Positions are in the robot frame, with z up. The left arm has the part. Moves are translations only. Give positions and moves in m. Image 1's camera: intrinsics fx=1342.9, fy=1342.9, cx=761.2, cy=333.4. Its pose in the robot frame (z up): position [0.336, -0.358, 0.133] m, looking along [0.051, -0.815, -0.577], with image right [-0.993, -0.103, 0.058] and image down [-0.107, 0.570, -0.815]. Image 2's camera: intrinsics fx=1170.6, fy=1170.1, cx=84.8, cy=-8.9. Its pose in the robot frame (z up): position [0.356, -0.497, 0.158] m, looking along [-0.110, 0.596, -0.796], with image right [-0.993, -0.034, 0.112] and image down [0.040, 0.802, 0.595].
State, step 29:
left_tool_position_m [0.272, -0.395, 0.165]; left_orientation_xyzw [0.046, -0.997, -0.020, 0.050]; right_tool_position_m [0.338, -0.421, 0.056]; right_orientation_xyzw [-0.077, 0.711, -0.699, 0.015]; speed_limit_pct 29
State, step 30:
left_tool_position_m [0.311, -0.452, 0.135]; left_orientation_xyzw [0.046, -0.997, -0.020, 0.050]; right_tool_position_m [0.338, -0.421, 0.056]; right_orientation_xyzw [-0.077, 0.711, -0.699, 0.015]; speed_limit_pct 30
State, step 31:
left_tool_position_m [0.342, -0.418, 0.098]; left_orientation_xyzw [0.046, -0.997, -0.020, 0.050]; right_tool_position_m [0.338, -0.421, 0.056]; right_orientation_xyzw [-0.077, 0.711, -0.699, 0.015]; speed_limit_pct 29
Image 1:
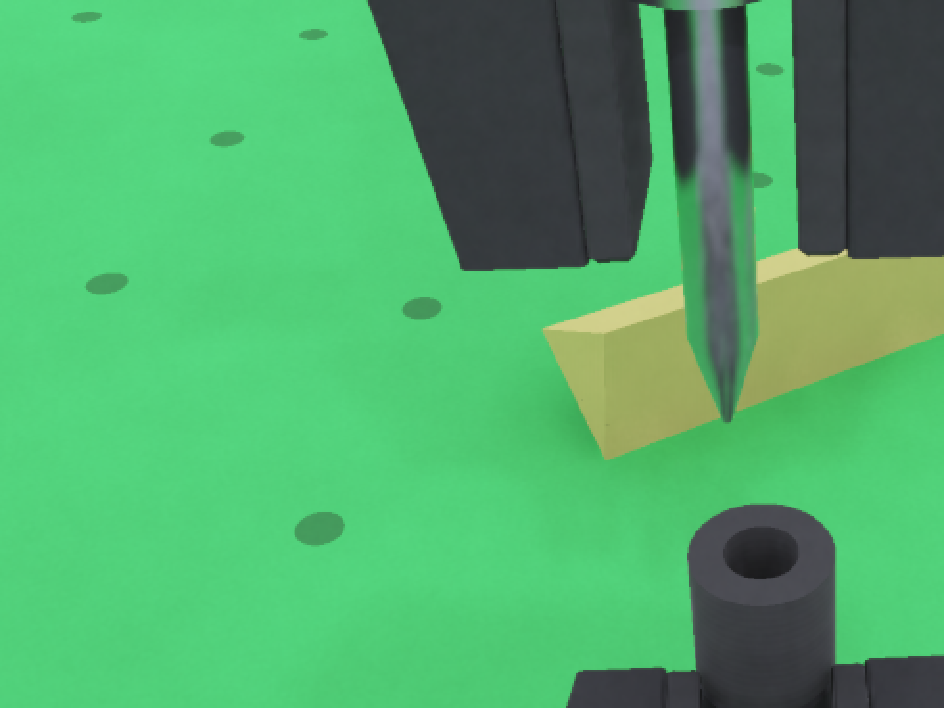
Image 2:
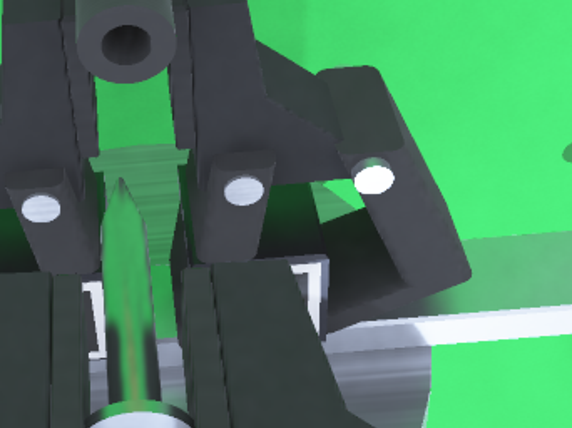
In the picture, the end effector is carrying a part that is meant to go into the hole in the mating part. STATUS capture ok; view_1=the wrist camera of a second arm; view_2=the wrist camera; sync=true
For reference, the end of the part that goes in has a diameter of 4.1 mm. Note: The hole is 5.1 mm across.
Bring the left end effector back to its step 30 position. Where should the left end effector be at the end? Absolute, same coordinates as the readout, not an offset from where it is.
[0.311, -0.452, 0.135]

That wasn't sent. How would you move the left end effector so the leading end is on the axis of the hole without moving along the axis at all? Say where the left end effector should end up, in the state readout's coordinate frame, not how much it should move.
[0.341, -0.422, 0.098]
